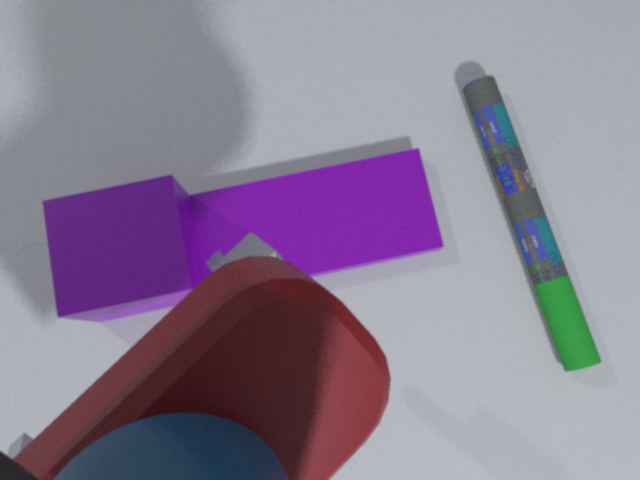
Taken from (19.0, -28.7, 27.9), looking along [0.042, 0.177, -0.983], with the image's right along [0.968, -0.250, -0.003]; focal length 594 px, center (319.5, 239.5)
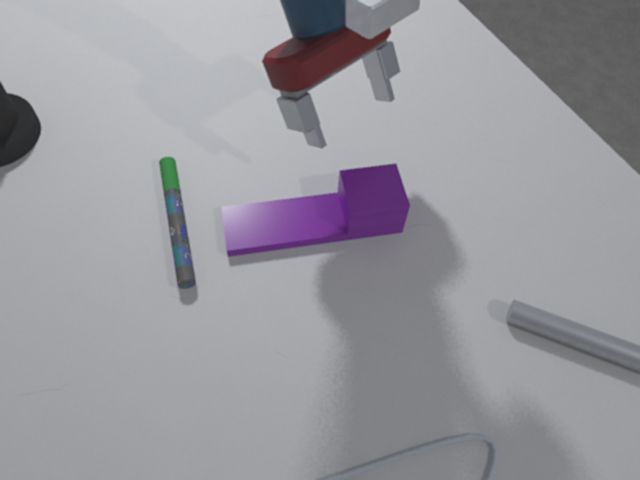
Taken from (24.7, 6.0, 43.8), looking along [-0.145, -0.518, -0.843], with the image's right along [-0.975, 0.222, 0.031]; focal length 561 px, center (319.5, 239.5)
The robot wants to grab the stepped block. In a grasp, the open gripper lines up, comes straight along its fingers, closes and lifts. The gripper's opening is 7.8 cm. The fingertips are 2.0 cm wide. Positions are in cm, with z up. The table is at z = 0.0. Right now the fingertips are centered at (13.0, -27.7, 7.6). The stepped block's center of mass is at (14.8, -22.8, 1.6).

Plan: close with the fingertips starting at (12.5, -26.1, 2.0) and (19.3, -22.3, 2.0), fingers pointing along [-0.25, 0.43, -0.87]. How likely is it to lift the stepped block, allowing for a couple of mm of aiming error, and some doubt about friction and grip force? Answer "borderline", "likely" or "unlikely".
unlikely
